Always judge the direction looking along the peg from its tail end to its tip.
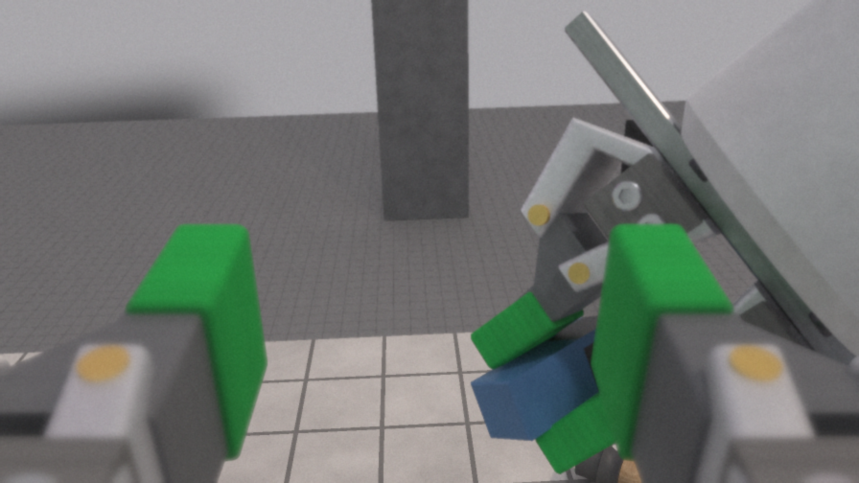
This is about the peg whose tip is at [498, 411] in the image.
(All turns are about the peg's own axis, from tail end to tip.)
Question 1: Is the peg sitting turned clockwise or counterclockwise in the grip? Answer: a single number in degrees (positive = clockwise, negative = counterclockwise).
-21
